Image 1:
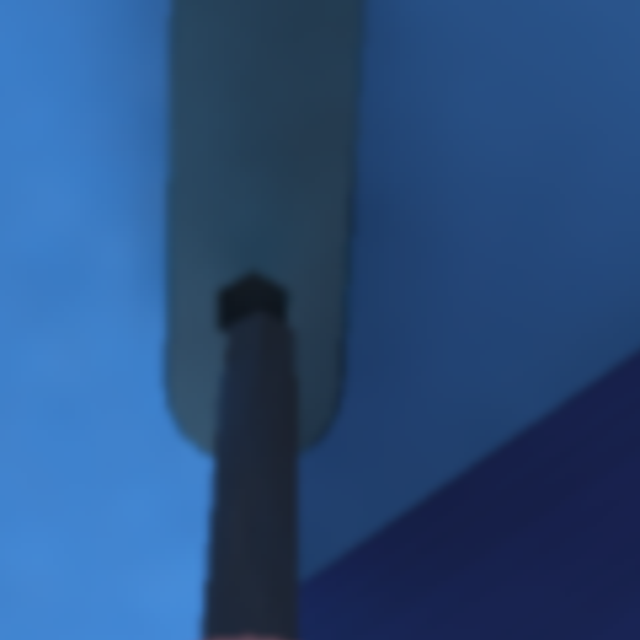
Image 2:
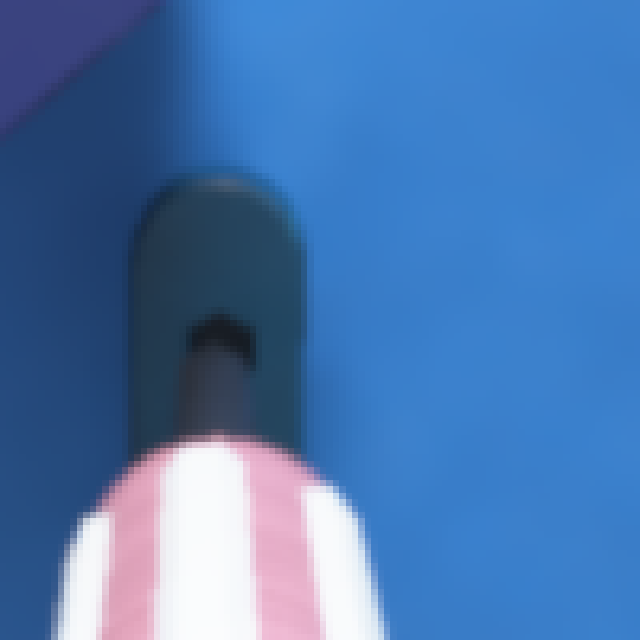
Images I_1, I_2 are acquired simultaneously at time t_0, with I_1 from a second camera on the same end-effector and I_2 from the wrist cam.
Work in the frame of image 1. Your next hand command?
Move the grasped driver 0.6 mm left and 0.7 mm away from the camera. Then guide it straight in.
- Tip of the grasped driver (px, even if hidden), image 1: (260, 345)
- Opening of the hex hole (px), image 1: (252, 309)
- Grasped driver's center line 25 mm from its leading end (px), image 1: (256, 460)
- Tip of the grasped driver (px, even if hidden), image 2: (212, 378)
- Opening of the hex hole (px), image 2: (220, 349)
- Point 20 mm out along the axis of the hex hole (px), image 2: (215, 388)
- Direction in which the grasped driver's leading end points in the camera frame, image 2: [0.00, -0.28, 0.96]
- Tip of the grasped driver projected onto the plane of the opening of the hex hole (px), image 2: (215, 357)
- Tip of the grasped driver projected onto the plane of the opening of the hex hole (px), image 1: (258, 302)
